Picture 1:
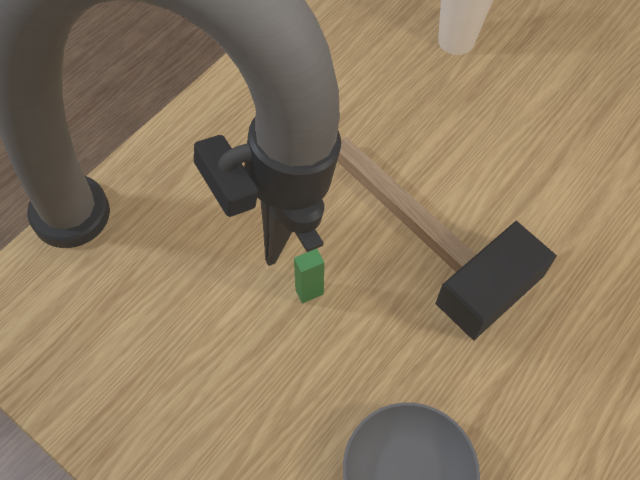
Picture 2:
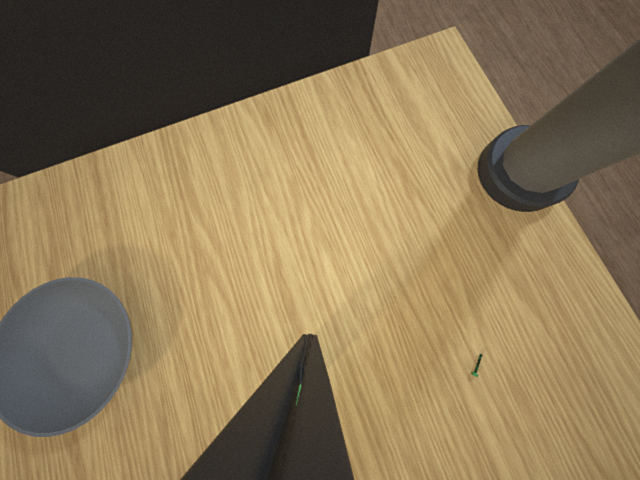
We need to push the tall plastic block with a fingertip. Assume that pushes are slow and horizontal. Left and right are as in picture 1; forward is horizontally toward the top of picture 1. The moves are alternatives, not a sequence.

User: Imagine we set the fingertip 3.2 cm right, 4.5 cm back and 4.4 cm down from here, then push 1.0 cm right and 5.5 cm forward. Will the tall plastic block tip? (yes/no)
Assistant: yes

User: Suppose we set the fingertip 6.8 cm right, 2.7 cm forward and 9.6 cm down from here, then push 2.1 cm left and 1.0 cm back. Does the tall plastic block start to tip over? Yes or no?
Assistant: No

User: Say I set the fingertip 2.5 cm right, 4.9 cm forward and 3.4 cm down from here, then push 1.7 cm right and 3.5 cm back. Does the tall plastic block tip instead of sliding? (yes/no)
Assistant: yes

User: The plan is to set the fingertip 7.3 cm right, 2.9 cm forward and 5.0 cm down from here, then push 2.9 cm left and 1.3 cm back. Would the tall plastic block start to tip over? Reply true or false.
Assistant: true

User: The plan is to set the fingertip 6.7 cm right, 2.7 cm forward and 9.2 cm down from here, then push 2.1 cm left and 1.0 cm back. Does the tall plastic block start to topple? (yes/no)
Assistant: no

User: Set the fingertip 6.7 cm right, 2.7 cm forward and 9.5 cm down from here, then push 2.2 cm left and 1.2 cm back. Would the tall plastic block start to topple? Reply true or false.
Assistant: false
